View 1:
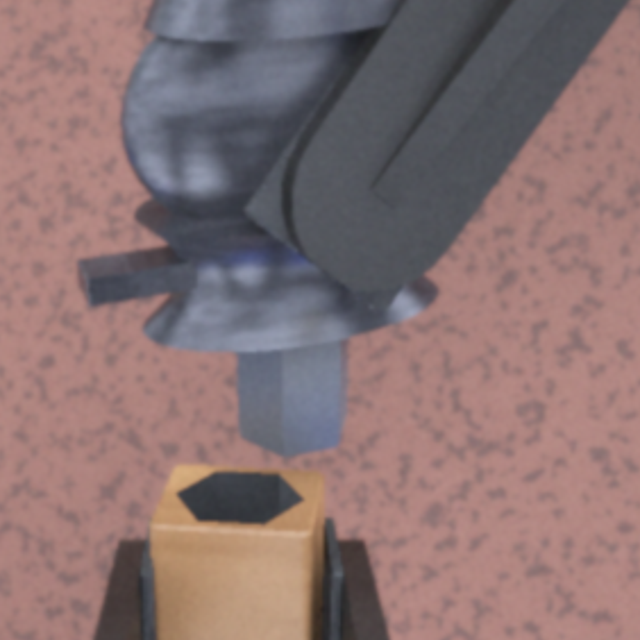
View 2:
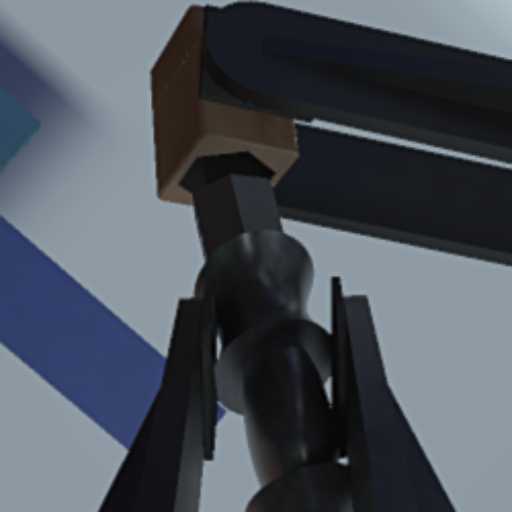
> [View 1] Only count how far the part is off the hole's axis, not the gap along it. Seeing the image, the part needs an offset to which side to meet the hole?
The left

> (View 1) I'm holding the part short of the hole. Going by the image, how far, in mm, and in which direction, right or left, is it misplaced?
6 mm, right

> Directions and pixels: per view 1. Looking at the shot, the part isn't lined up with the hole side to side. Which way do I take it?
Left

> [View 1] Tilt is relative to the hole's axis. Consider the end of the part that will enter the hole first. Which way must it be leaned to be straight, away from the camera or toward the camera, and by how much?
Toward the camera, 8°

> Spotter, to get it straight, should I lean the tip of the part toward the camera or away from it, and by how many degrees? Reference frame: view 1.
Toward the camera, 8°

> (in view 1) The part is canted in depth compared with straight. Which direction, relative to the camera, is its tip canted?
Away from the camera

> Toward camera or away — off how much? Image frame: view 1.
2 mm away from the camera.

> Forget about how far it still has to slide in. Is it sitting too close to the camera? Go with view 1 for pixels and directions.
No
